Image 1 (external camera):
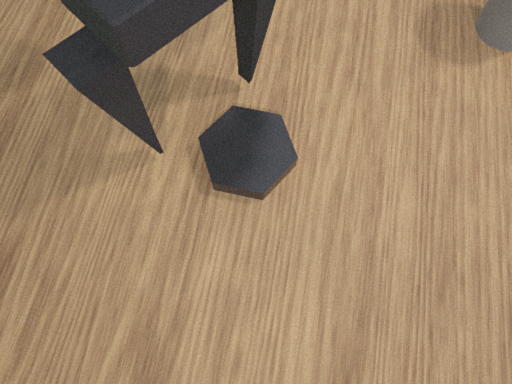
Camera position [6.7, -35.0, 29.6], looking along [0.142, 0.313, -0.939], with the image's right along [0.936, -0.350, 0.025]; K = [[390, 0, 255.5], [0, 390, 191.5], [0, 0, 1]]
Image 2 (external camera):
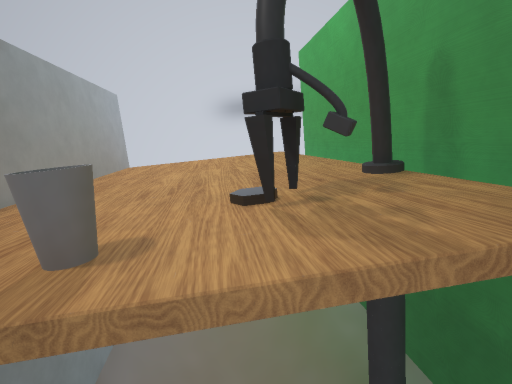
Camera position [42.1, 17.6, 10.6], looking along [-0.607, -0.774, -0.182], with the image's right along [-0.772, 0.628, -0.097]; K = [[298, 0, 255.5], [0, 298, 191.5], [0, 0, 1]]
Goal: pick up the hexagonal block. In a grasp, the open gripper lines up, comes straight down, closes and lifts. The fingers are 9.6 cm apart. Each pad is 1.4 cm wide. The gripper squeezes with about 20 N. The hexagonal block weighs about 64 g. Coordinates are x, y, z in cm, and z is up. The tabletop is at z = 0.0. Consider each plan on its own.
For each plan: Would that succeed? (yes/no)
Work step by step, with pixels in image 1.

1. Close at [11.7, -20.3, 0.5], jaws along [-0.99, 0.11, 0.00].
Open fingertips: [185, 148] and [296, 125]
Their height above the table: 0.5 cm
Way in: clear.
The fingers overlap it by 1.1 cm from their tips.
Width at the pads: 7.1 cm
Once gripped, the pads press on it head-on.
Weight: about 64 g
Center of mass: [247, 151], 1.7 cm horizontally from the middle of where it's gripped
The pads can hold that.
Answer: yes

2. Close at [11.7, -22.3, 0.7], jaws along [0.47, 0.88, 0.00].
Open fingertips: [241, 211] and [258, 105]
Their height above the table: 0.7 cm
Way in: clear.
The fingers overlap it by 0.9 cm from their tips.
Width at the pads: 7.1 cm
Once gripped, the pads press on it head-on.
Weight: about 64 g
Center of mass: [247, 151], 0.3 cm horizontally from the middle of where it's gripped
The pads can hold that.
Answer: yes

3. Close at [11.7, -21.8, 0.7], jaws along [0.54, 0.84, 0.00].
Open fingertips: [234, 205] and [260, 102]
Their height above the table: 0.7 cm
Way in: clear.
The fingers overlap it by 0.9 cm from their tips.
Width at the pads: 7.0 cm
Once gripped, the pads press on it head-on.
Weight: about 64 g
Center of mass: [247, 151], 0.0 cm horizontally from the middle of where it's gripped
The pads can hold that.
Answer: yes

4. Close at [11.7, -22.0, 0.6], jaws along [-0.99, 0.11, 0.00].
Open fingertips: [191, 166] and [304, 141]
Their height above the table: 0.6 cm
Way in: clear.
The fingers overlap it by 1.1 cm from their tips.
Width at the pads: 7.1 cm
Once gripped, the pads press on it head-on.
Weight: about 64 g
Center of mass: [247, 151], 0.1 cm horizontally from the middle of where it's gripped
The pads can hold that.
Answer: yes

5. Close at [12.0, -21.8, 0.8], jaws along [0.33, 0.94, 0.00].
Open fingertips: [250, 99] and [252, 205]
Their height above the table: 0.8 cm
Way in: clear.
The fingers overlap it by 0.9 cm from their tips.
Width at the pads: 7.5 cm
Once gripped, the pads press on it about 10° from head-on.
Weight: about 64 g
Center of mass: [247, 151], 0.3 cm horizontally from the middle of where it's gripped
The pads can hold that.
Answer: yes
